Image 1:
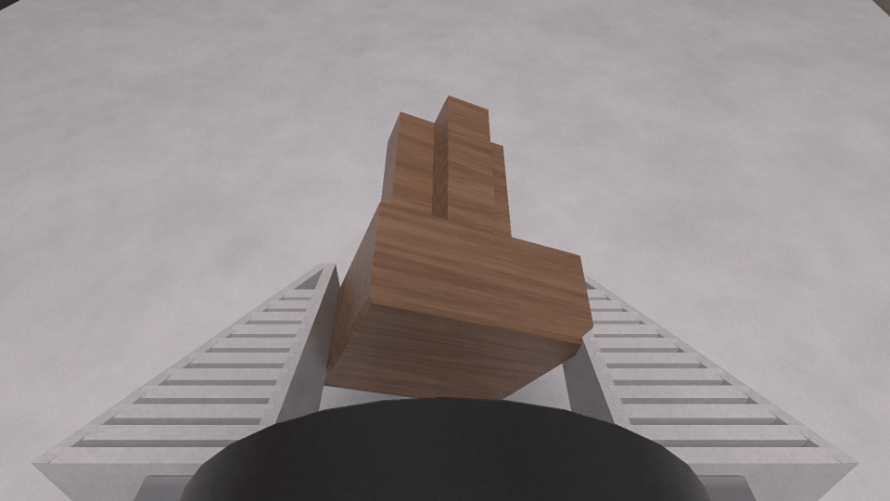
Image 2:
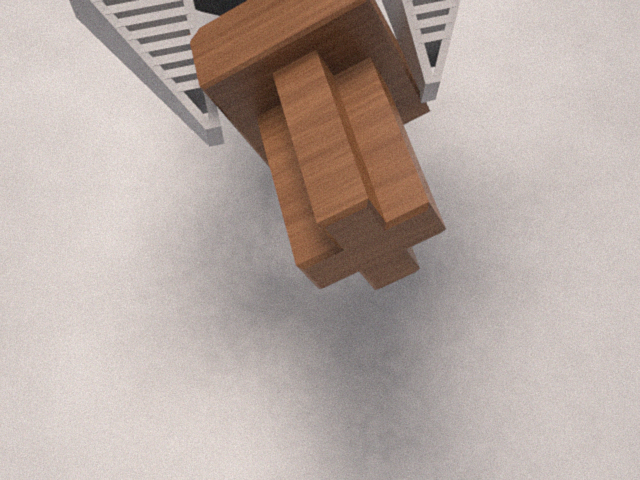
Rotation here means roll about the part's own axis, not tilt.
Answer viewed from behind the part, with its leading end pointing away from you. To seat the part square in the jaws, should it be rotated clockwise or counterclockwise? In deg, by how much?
23 deg counterclockwise
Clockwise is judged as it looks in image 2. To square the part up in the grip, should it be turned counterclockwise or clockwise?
clockwise
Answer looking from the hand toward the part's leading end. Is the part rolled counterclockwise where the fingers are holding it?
no
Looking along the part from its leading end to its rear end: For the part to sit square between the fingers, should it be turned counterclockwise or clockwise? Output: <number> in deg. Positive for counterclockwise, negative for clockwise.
-23
